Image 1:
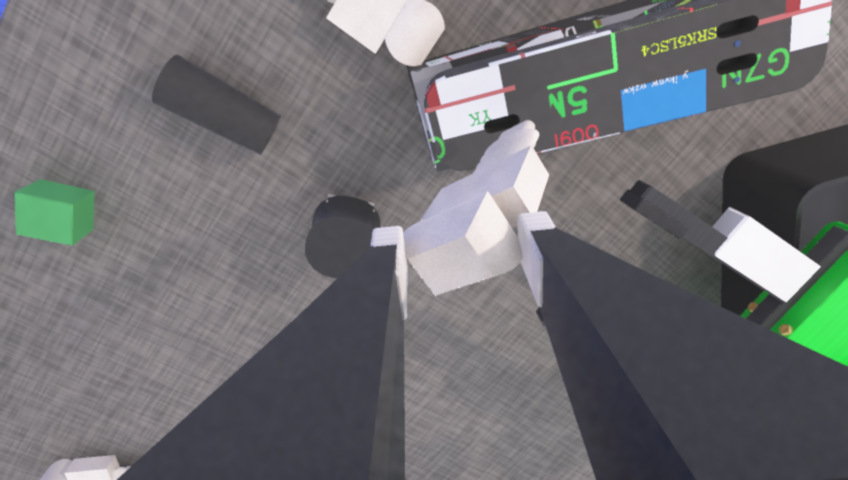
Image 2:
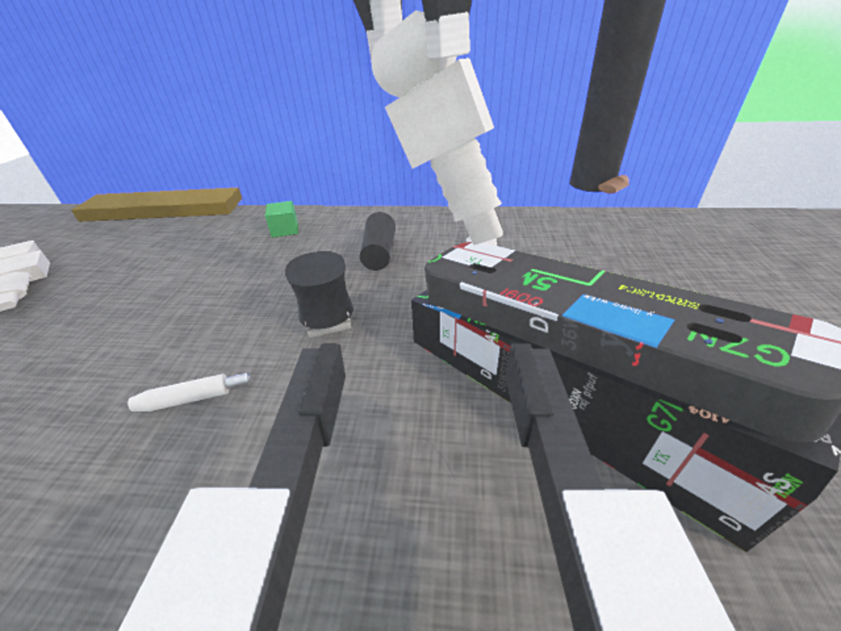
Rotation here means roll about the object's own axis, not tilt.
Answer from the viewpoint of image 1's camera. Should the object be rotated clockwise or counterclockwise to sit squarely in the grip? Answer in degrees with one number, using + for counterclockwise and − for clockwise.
-31

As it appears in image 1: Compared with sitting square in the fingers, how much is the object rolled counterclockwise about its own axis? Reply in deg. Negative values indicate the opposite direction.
31

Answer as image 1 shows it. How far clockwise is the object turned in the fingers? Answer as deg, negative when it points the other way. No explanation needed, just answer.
-31

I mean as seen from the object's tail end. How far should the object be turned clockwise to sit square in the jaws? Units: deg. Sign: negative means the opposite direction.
31
